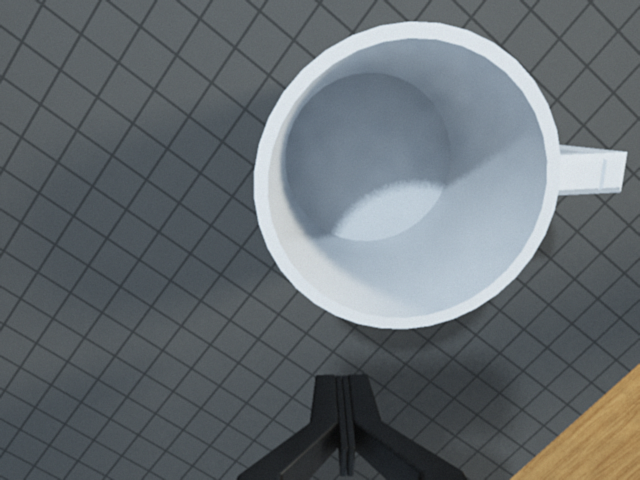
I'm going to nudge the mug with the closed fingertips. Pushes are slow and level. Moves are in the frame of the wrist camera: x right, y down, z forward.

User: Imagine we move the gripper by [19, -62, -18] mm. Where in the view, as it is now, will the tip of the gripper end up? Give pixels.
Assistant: [406, 207]

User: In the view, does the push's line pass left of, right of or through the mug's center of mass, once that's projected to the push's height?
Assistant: Through it

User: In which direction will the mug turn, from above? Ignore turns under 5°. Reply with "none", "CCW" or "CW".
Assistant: none
